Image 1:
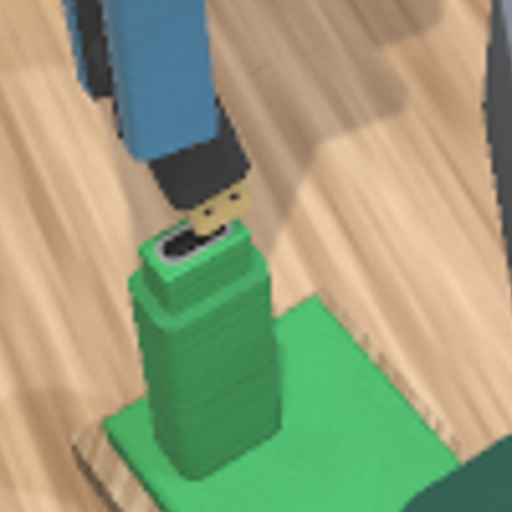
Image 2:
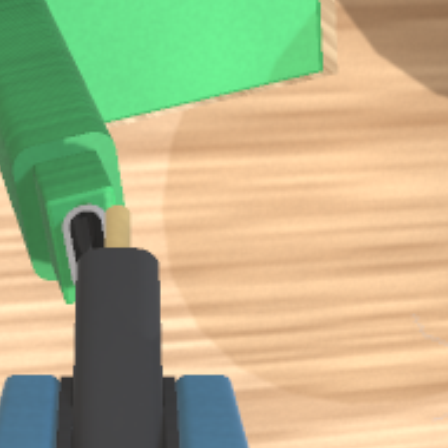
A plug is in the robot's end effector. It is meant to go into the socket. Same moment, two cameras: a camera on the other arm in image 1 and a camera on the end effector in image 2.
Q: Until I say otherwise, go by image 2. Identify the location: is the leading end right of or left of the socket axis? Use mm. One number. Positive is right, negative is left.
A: 3
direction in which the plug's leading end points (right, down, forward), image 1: [0.34, 0.69, 0.64]
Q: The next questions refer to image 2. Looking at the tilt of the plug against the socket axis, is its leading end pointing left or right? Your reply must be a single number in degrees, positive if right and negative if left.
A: 15.9
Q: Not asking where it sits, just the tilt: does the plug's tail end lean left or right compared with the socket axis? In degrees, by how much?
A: left, 15.9°
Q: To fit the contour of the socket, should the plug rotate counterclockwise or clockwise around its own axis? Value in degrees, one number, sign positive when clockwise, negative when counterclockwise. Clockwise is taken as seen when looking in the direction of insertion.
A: -6.7
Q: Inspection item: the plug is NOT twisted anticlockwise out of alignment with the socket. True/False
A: True
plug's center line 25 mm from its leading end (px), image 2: (117, 436)
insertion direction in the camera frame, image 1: [0.07, 0.64, 0.76]
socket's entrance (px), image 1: (193, 237)
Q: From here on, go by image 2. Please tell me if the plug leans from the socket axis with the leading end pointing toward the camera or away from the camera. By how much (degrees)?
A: toward, 6.5°
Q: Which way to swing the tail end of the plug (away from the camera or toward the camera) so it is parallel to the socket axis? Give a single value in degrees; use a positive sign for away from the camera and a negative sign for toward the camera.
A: -6.5
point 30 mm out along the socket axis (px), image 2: (165, 435)
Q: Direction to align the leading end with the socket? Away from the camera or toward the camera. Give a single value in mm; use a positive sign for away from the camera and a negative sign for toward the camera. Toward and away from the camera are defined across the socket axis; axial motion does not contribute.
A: 3
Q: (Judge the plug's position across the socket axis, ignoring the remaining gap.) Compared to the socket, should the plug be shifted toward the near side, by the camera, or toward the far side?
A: Toward the far side, 3 mm.
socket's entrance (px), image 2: (89, 248)
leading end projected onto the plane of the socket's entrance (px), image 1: (228, 237)
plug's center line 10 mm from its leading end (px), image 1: (198, 162)
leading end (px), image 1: (226, 217)
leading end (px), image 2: (117, 235)
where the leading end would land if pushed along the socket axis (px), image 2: (108, 214)
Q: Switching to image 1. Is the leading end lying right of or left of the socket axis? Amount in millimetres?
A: right, 4 mm
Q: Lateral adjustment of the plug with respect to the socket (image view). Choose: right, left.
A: Left
